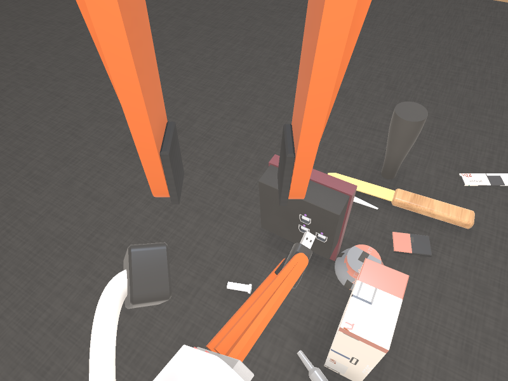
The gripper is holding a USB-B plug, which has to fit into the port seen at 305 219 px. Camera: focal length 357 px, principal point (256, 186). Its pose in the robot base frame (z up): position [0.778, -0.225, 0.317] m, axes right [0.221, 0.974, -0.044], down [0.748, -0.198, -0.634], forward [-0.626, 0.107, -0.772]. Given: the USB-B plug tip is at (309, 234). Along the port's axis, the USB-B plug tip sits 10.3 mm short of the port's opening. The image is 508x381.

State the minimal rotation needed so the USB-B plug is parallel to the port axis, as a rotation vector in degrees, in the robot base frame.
[-7, -8, -3]

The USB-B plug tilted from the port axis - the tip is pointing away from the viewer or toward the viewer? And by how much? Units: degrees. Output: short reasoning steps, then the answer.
If it were straight, the USB-B plug would be seen about 60° from end-on
It's seen about 70° from end-on
Its tail end leans 70 - 60 = 10° away from the viewer, so its tip points toward the viewer
Answer: Toward, 10°

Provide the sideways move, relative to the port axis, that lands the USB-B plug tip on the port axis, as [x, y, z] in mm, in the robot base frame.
[-6.1, -6.5, 0.1]

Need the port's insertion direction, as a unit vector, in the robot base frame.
[-0.73, 0.69, 0.00]

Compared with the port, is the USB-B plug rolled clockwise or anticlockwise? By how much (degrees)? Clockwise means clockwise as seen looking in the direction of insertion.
Can't tell exactly from this view: probably between 36° clockwise and 9° anticlockwise. A closer look or another angle would help.

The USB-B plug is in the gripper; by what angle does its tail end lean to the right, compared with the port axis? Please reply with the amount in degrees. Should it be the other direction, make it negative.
+5

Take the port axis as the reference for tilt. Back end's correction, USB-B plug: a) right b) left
b

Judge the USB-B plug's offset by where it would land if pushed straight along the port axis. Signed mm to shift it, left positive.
8.7 mm

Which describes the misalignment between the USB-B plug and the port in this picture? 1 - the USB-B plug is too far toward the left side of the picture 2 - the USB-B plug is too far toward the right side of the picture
2
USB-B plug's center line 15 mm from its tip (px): (301, 251)
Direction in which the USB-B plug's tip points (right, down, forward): [0.45, -0.80, 0.39]
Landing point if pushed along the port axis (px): (315, 224)
